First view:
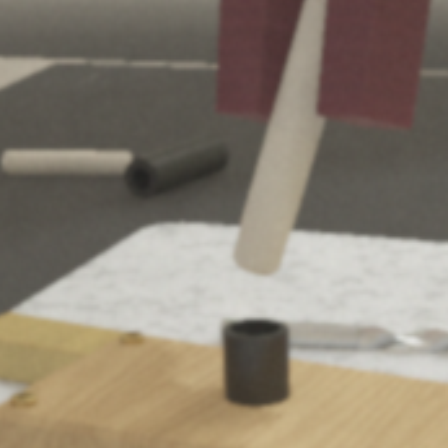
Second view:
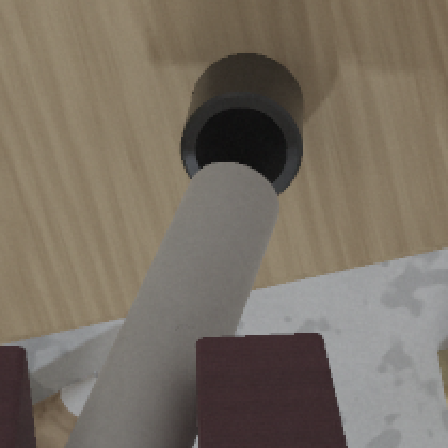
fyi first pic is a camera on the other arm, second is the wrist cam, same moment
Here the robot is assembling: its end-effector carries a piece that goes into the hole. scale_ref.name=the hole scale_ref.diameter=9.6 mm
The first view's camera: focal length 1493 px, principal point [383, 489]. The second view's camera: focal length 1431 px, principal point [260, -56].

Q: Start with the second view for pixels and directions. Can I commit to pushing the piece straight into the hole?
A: No. Swing the piece's back end 10° right and 15° toward the camera, pivoting on its leading end. Then slide it straight in.
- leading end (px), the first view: [253, 269]
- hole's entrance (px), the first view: [255, 327]
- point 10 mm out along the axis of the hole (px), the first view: [254, 275]
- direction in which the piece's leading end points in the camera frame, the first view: [-0.31, 0.89, 0.33]
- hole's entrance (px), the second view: [241, 151]
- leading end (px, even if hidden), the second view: [236, 193]
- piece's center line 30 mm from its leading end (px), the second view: [140, 421]
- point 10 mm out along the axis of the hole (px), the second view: [235, 189]
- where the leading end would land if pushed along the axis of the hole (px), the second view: [242, 151]
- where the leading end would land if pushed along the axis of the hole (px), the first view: [255, 327]
